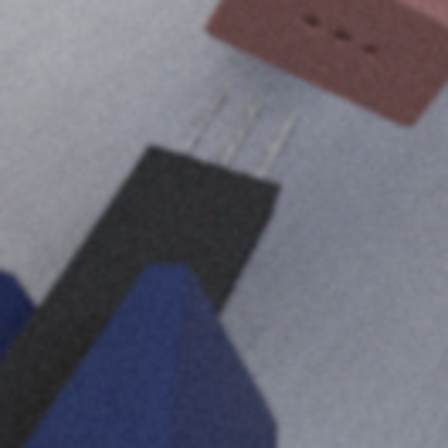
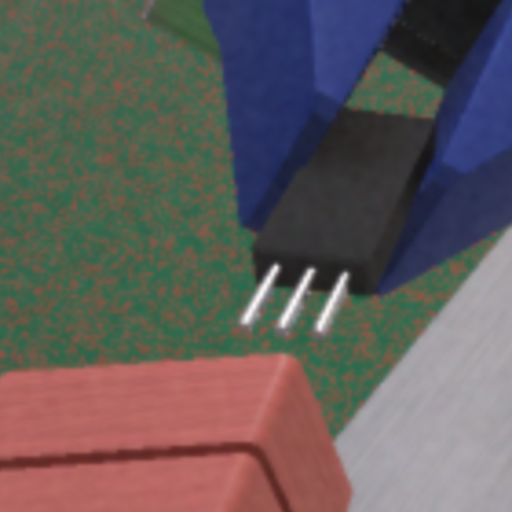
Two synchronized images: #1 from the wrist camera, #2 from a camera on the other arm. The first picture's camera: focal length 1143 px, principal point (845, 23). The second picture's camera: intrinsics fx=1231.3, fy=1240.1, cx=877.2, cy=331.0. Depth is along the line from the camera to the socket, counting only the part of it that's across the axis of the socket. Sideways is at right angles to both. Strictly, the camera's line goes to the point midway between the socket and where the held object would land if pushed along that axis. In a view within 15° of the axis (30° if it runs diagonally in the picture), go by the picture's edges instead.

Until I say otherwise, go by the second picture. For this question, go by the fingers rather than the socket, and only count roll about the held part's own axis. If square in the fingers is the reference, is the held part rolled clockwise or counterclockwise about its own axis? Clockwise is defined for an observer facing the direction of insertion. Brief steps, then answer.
Across its tip, its midline runs from (237, 326) to (324, 335)
Square in the fingers, that would run from (240, 311) to (320, 350)
So it's rolled about 28° clockwise
Answer: Clockwise
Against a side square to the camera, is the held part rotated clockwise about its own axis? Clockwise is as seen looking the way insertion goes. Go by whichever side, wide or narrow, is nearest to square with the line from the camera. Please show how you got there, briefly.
Across its tip, its midline runs from (237, 326) to (324, 335)
Square to the camera, that would run from (239, 312) to (321, 349)
So it's rolled about 25° clockwise
Answer: Yes
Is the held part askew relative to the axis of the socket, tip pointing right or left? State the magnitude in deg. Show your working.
Tip at (281, 331)
30 mm back along its center line: (386, 133)
If it were straight, that would be at (374, 123)
The difference has a component of 15.0 px right
At about 11.88 px/mm, that's 15.0 / 11.88 = 1.3 mm
Its back end leans asin(1.3 / 30) = 2° that way, so its tip points left
Answer: Left, 2°
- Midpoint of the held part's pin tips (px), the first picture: (257, 106)
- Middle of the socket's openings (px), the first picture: (341, 37)
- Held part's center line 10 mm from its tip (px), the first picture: (196, 208)
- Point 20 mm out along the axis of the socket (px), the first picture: (251, 220)
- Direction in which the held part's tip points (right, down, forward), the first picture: [0.00, -0.62, 0.78]
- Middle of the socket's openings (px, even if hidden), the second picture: (187, 436)
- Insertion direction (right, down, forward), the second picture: [0.09, 0.63, -0.77]
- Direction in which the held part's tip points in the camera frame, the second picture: [0.06, 0.60, -0.79]
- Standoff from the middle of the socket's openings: 10.6 mm
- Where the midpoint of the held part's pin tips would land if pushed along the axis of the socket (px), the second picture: (235, 432)
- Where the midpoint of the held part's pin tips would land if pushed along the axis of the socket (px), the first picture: (305, 18)
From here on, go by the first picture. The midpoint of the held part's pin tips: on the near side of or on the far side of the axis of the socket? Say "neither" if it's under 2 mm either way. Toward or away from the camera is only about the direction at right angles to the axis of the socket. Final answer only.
neither
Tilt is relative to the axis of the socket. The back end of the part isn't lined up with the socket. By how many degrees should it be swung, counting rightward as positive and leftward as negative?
+2°
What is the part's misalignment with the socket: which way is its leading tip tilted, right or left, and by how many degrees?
Right, 2 degrees
